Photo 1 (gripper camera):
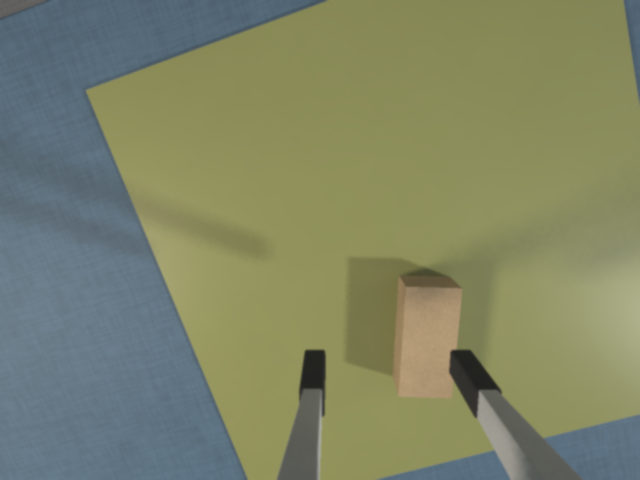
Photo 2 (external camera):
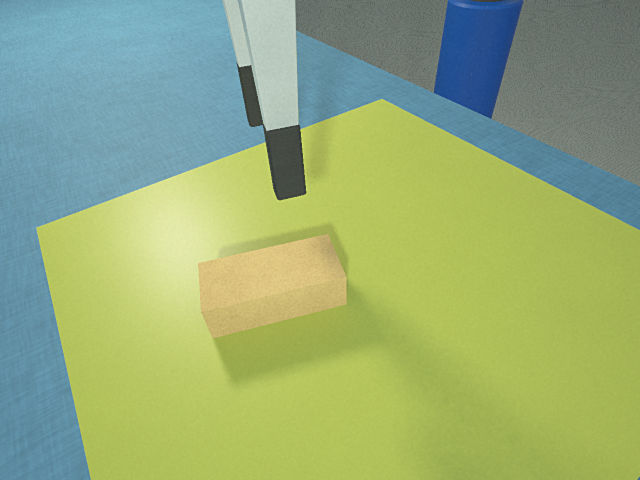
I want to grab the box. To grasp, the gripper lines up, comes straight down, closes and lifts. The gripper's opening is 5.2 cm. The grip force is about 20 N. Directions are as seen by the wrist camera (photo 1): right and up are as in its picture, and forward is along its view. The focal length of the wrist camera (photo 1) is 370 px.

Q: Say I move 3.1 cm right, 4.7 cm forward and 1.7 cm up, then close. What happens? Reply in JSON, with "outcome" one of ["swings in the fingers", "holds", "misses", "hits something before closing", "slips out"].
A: {"outcome": "holds"}

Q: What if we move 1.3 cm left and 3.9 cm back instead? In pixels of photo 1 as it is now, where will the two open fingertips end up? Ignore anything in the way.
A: (288, 400) and (452, 401)

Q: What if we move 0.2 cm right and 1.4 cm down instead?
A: (331, 393) and (454, 393)
